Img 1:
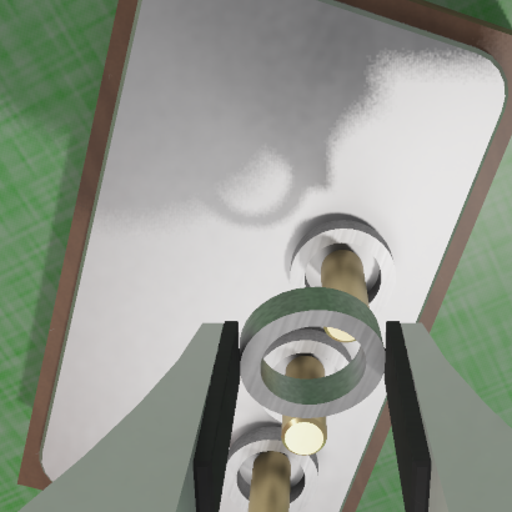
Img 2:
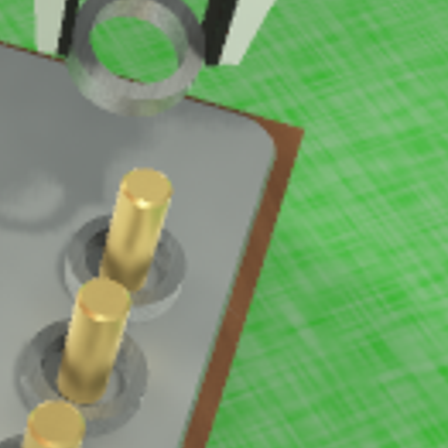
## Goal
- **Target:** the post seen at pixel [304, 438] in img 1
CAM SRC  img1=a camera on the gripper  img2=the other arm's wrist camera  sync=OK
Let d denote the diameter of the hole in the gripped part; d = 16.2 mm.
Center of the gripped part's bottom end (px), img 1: (310, 341)
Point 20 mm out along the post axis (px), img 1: (303, 503)
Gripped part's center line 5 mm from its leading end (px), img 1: (312, 363)
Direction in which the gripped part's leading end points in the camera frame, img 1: [-0.08, -0.61, 0.79]
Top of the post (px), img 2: (104, 297)
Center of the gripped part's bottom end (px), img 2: (130, 58)
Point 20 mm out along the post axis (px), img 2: (125, 220)
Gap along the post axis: 22.5 mm
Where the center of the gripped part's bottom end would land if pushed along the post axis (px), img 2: (108, 150)
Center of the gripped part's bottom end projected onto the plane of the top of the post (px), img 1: (310, 285)

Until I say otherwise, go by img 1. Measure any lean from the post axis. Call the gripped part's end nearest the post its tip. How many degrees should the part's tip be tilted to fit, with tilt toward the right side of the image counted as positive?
5°

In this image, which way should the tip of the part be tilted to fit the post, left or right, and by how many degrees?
Right, 5 degrees

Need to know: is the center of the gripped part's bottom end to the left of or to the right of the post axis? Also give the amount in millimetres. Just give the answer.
Right, 0.9 mm

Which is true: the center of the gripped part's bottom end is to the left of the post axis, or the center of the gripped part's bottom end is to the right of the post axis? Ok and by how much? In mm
Right, 0.9 mm

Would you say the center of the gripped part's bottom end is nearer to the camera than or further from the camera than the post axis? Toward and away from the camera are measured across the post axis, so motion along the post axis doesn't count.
Nearer

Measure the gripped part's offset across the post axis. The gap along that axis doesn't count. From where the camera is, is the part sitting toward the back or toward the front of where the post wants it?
front

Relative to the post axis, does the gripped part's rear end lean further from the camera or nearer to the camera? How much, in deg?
Further, 14 degrees
